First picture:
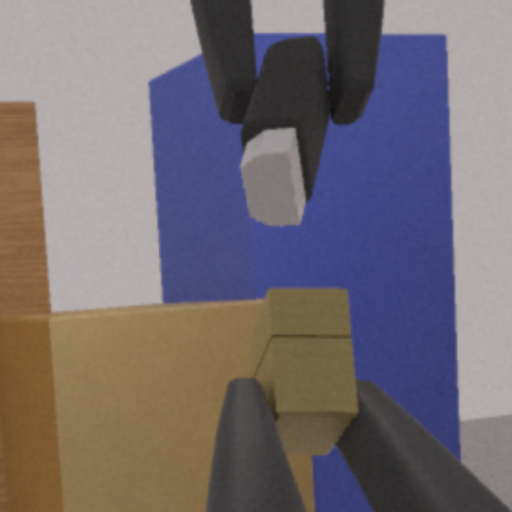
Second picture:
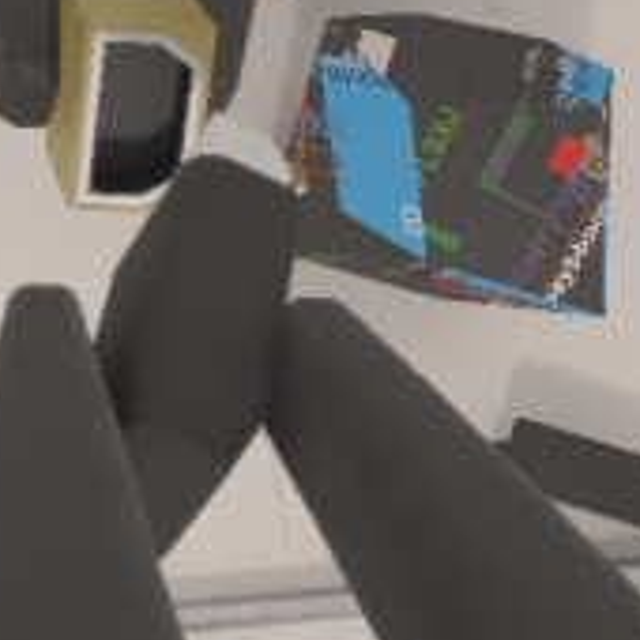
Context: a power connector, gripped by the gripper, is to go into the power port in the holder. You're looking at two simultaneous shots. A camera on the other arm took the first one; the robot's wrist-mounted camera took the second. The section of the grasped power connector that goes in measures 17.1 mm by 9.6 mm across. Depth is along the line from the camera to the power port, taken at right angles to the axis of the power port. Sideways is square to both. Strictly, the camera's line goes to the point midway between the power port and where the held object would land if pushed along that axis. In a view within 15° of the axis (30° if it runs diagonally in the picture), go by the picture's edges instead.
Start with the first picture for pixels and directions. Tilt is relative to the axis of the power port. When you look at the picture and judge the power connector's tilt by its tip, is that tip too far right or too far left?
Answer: The tip is too far left.
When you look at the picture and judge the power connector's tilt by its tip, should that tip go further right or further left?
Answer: The tip should go further right.
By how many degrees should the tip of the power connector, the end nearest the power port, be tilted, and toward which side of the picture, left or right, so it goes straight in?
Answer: 11.0° to the right
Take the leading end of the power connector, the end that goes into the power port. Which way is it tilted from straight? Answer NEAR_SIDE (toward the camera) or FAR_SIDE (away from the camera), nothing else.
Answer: NEAR_SIDE
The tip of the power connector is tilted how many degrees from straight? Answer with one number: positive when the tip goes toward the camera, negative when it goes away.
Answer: +22.4°
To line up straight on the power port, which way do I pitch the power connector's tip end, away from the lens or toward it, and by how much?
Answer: Away from the lens, 22.4°
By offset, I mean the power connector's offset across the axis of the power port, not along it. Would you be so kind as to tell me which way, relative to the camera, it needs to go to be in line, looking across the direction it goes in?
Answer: Away from the camera
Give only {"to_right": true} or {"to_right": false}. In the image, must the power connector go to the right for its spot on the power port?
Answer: {"to_right": true}
